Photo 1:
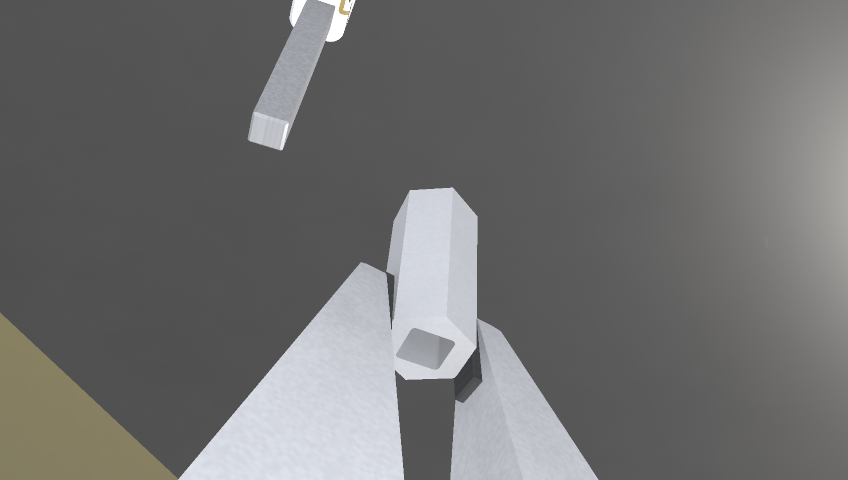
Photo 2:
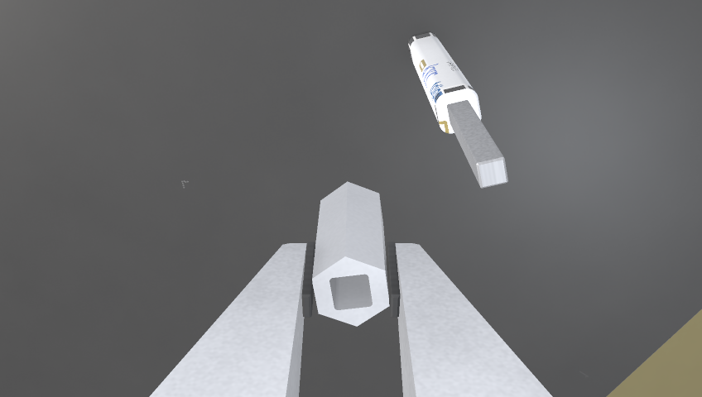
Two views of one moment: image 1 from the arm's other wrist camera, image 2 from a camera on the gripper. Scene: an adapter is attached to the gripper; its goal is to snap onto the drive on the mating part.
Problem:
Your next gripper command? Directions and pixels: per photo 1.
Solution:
Turn the adapter 5.8° counterclockwise, as seen from its rear end. Shift the adapter 31.8 mm left and 2.9 mm towards the camera. Then slide it straight on.
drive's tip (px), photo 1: (267, 132)
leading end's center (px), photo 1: (435, 217)
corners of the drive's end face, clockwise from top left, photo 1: (254, 115), (285, 125), (279, 149), (249, 140)
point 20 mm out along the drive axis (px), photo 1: (236, 202)
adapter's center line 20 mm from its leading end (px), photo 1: (429, 296)
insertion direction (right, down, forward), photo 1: [0.08, -0.65, 0.76]
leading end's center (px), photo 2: (352, 211)
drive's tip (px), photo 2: (492, 173)
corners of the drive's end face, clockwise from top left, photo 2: (478, 165), (503, 159), (506, 181), (482, 187)
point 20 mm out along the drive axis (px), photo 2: (513, 211)
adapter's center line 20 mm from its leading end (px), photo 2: (351, 259)
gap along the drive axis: 7.2 mm
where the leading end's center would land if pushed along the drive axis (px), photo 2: (352, 197)
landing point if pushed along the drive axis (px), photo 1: (438, 192)
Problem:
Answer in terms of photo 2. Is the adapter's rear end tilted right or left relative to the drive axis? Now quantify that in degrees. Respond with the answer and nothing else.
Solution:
0.9° left
